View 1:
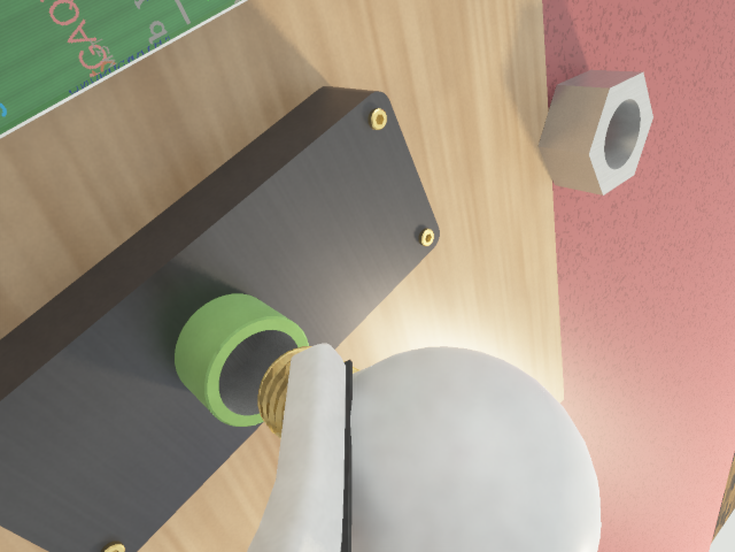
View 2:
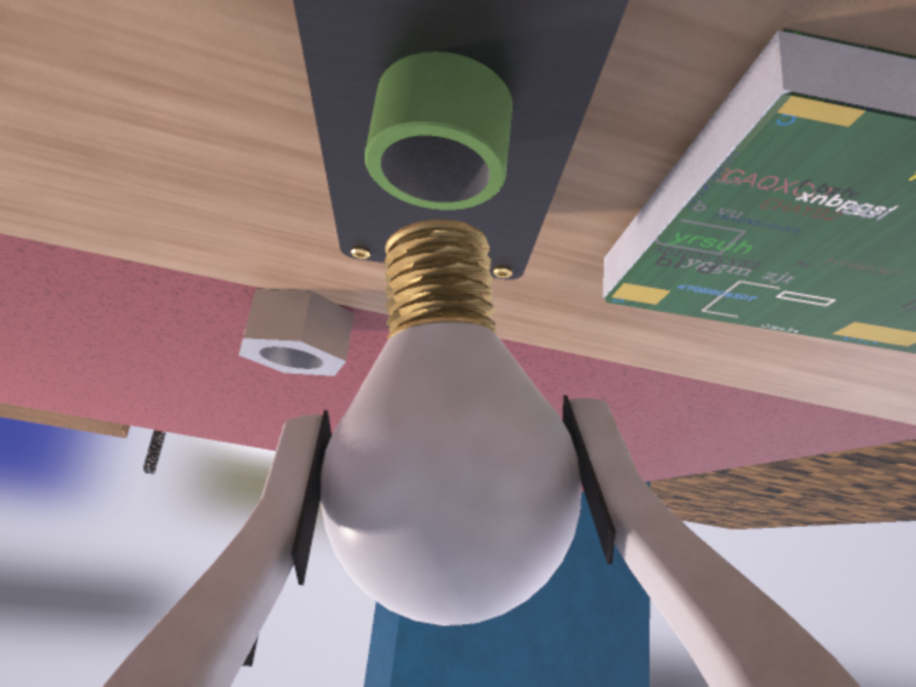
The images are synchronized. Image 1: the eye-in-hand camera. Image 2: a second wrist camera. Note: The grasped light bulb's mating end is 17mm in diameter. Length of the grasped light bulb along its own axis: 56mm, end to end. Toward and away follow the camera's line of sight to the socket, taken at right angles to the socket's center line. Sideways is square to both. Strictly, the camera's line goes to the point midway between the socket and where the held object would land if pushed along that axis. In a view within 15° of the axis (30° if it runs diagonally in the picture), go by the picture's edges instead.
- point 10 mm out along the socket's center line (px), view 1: (289, 395)
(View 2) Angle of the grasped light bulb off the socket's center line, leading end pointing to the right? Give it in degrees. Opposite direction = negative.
-10
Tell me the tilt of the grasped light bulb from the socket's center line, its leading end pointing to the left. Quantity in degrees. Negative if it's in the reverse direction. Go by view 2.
10
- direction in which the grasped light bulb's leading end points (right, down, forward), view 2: [-0.06, -0.94, 0.34]
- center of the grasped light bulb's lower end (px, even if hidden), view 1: (298, 390)
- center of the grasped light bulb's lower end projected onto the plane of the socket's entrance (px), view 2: (445, 178)
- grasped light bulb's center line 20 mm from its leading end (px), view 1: (361, 434)
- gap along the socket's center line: 12.6 mm
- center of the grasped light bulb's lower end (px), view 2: (436, 244)
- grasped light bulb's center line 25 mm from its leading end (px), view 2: (445, 394)
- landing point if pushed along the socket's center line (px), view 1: (262, 361)
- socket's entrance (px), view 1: (261, 373)
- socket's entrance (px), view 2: (435, 171)
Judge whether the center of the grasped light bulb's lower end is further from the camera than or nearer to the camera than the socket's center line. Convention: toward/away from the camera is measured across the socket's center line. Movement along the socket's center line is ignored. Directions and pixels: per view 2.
further
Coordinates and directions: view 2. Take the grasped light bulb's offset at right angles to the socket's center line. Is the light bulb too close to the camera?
No.
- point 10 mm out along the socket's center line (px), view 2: (427, 223)
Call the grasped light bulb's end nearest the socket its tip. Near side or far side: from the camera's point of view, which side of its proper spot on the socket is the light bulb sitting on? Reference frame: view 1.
Near side
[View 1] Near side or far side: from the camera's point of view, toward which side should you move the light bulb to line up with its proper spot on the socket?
Far side
